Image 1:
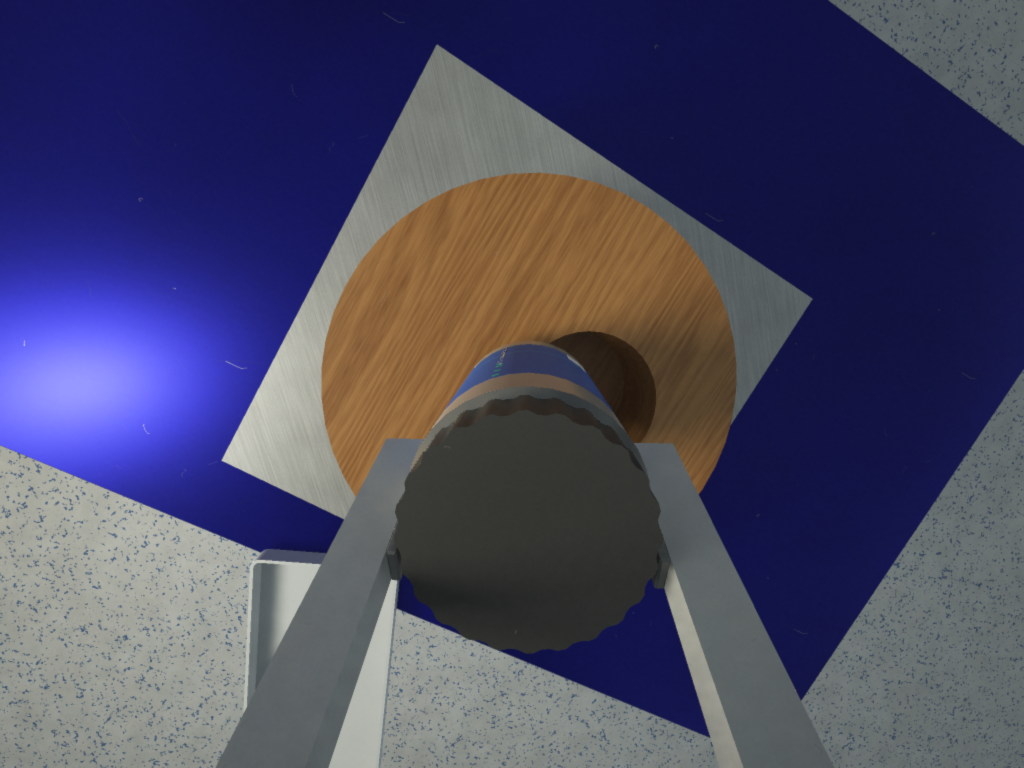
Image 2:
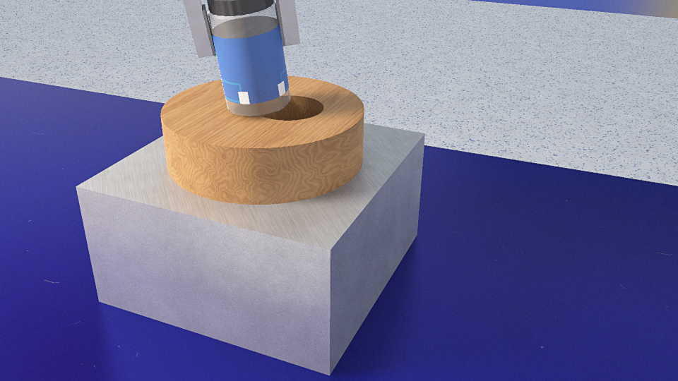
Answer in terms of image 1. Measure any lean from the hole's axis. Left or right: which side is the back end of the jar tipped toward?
Left
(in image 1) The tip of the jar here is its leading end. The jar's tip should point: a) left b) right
a
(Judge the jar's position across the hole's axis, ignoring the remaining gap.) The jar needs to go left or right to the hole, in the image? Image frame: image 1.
Right
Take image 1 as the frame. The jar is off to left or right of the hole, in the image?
Left
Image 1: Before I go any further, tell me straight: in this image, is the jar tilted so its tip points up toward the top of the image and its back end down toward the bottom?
Yes
